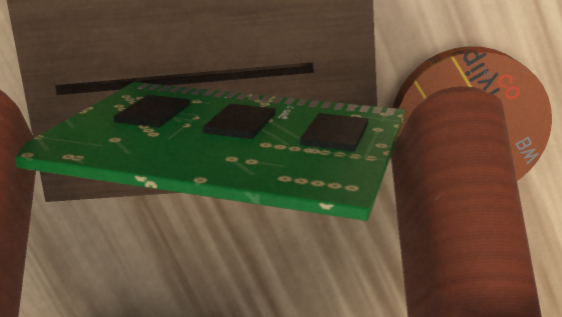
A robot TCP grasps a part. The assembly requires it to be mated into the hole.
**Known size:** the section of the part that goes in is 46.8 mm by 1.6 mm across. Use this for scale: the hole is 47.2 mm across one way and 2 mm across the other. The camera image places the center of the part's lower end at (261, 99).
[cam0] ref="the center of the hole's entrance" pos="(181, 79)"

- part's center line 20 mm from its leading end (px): (222, 135)
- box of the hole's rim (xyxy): [55, 62, 313, 95]
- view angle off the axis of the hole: 16°
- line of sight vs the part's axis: 22°
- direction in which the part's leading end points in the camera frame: [0.35, -0.31, 0.88]
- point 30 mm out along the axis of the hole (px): (156, 129)
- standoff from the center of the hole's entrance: 0.0089 m
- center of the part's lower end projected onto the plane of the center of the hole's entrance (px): (262, 85)
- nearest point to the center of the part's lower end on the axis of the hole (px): (175, 91)
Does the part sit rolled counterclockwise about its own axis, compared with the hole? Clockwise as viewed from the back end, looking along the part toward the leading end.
no
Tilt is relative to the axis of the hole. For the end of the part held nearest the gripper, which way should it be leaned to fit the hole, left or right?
right
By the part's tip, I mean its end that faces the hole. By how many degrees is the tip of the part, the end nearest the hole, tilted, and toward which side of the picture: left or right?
15° to the right
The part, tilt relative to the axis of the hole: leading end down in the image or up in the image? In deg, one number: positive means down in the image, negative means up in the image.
-1
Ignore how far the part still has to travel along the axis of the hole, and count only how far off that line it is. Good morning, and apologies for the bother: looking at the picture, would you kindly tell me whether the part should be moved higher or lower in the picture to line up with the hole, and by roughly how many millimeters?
Higher, by 0.9 mm
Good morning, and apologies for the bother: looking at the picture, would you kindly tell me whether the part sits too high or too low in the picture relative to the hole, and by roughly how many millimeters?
Too low, by 0.9 mm
